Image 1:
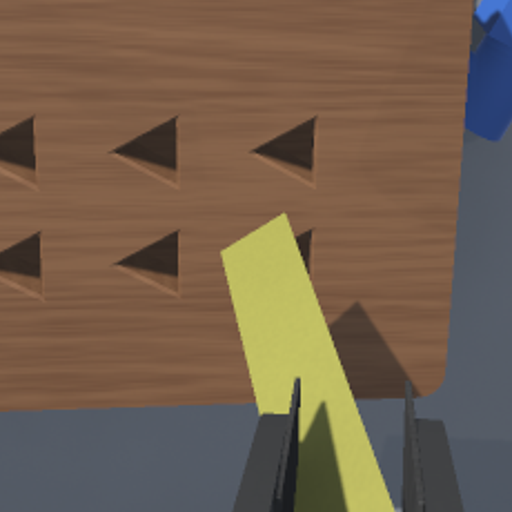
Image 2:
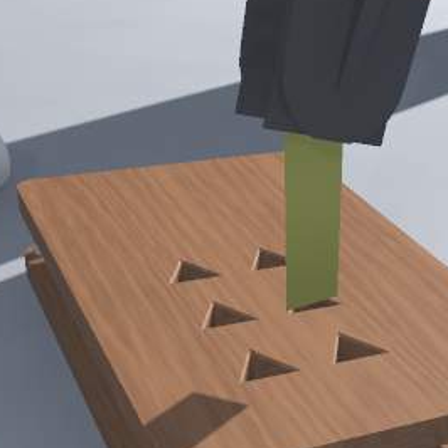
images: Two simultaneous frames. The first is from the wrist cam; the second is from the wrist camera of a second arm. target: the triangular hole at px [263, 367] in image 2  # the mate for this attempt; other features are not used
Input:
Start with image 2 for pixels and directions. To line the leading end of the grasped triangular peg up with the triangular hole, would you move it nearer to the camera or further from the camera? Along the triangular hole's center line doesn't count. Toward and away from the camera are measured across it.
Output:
Nearer
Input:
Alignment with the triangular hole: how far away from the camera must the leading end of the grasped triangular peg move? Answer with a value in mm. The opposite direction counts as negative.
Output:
-8.9
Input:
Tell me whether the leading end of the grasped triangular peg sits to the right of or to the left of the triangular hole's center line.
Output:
Right
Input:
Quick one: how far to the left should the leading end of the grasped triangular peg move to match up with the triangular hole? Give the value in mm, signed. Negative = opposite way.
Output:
8.1
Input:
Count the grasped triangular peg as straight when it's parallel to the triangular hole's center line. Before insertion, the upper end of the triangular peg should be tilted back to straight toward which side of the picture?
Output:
Right
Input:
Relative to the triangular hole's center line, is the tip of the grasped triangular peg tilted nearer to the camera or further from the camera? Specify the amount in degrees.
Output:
Further, 15°
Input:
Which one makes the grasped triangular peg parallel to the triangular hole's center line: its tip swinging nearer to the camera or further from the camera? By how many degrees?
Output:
Nearer, 15°
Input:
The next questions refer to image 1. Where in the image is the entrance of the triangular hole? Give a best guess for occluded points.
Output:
(291, 262)
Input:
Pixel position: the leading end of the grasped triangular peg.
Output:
(263, 245)
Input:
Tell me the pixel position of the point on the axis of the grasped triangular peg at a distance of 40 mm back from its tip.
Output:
(335, 477)
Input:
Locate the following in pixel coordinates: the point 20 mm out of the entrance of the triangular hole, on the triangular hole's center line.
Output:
(293, 338)
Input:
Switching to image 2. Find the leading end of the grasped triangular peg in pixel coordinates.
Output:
(305, 293)
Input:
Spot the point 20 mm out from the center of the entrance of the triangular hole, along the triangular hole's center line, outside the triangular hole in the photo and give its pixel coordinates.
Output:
(264, 279)
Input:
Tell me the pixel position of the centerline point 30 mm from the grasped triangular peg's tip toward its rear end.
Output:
(306, 173)
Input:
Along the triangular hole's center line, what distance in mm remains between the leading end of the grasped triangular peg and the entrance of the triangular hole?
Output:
12.6 mm
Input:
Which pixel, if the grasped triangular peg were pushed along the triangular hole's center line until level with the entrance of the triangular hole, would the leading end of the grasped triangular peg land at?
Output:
(303, 346)
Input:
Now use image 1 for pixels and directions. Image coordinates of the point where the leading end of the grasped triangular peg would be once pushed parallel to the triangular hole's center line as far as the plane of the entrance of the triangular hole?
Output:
(264, 204)
